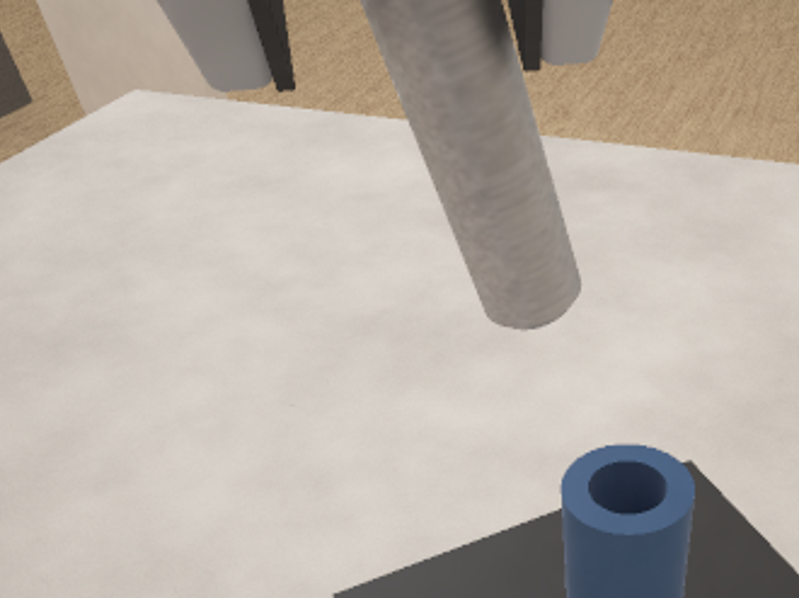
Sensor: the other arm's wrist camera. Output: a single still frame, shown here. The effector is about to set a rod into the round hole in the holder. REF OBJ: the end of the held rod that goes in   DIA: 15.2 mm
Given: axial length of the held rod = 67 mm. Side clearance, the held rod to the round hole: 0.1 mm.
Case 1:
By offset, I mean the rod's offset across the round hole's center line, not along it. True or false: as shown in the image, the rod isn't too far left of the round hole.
False
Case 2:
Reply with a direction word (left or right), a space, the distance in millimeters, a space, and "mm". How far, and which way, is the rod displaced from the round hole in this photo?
left 15.1 mm
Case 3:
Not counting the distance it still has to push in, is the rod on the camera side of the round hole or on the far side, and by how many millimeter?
On the camera side, 5.9 mm.
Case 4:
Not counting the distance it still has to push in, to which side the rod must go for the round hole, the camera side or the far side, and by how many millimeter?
To the far side, 5.9 mm.
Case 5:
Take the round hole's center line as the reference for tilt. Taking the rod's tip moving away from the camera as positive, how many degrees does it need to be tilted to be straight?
-3.9°
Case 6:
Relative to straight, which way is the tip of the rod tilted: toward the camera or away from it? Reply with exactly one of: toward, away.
away
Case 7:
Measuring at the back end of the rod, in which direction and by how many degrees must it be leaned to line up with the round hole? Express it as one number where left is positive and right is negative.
-13.2°
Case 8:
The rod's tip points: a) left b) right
b
